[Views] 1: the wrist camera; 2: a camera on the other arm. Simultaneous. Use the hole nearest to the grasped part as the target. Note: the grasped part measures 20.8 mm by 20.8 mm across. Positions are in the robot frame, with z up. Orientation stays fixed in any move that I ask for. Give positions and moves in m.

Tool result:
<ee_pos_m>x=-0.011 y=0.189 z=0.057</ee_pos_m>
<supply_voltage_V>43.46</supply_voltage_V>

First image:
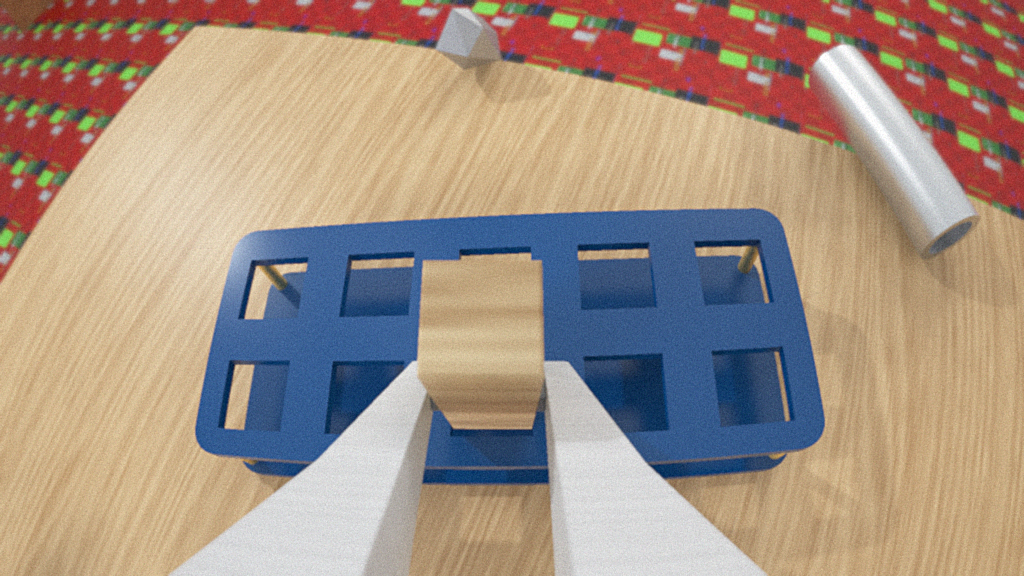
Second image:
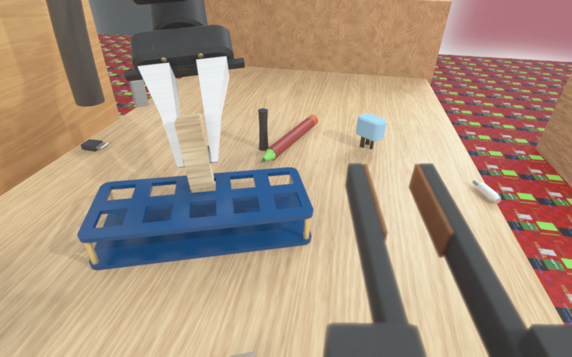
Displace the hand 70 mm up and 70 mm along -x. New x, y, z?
x=-0.081 y=0.189 z=0.127
